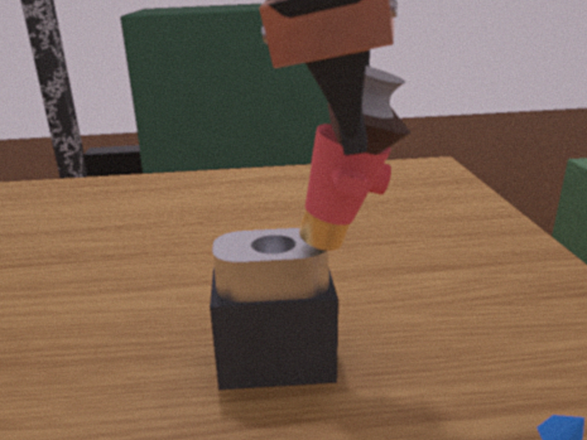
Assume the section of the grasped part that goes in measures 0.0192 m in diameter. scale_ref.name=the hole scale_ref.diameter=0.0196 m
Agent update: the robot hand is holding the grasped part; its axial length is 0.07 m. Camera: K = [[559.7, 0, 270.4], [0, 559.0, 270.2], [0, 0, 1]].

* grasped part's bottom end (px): [320, 239]
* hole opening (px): [273, 244]
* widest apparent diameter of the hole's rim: 45 px
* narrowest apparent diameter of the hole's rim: 19 px
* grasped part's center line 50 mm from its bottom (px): [358, 125]
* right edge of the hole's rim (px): [296, 243]
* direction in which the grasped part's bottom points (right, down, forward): [-0.25, 0.83, 0.49]
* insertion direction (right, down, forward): [0.04, 0.89, 0.46]
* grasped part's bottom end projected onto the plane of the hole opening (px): [320, 245]
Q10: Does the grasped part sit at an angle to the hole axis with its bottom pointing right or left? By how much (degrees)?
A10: left, 17°
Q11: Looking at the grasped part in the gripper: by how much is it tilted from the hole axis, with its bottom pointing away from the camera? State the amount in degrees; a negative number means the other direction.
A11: 3
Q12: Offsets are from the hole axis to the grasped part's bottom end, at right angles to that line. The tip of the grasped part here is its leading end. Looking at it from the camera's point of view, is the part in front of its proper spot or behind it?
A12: front
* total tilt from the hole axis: 17°
